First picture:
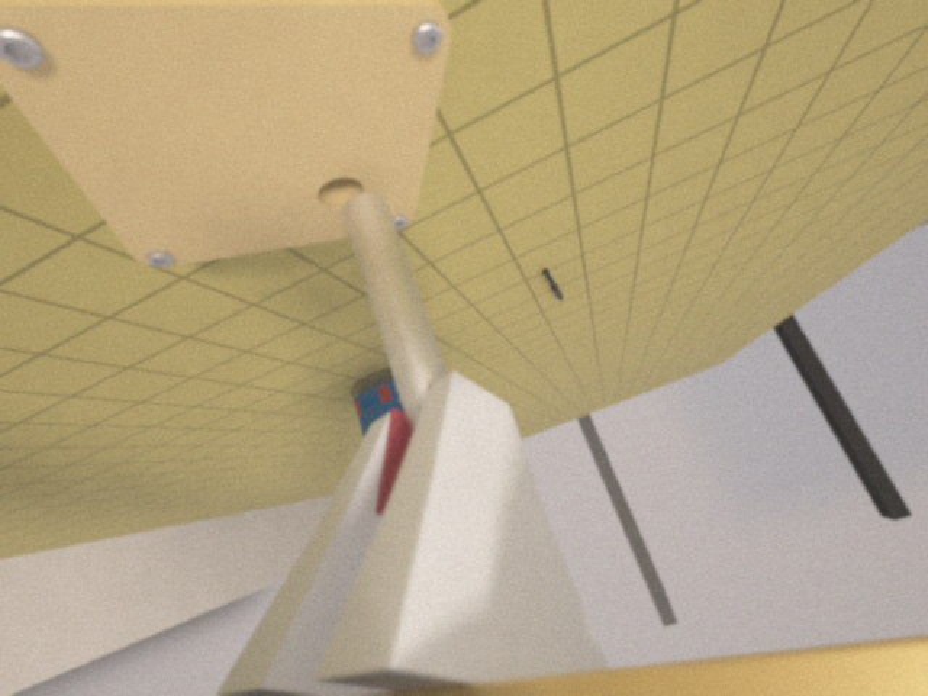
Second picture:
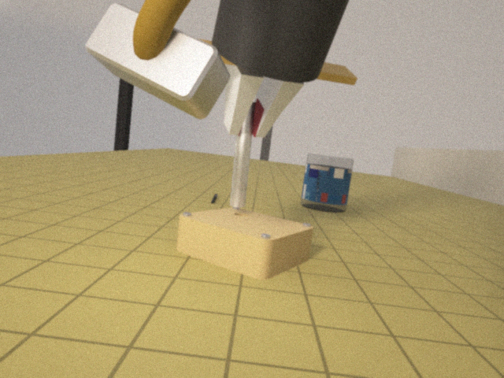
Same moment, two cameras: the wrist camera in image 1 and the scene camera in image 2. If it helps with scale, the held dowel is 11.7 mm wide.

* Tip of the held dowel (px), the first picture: (365, 208)
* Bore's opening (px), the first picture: (341, 193)
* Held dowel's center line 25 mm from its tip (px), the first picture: (392, 290)
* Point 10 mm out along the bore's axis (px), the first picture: (351, 225)
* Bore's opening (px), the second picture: (242, 214)
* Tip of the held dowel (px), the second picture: (237, 205)
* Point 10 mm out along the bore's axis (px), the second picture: (243, 201)
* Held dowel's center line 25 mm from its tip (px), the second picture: (240, 173)
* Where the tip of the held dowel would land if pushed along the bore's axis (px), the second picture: (236, 213)
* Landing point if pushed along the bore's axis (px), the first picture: (358, 188)
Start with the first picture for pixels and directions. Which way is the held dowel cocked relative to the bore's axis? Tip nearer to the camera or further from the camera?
Further
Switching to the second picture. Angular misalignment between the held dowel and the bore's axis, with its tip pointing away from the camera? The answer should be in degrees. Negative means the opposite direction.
3
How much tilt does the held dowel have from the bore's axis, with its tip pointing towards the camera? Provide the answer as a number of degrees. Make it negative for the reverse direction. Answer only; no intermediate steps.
-3
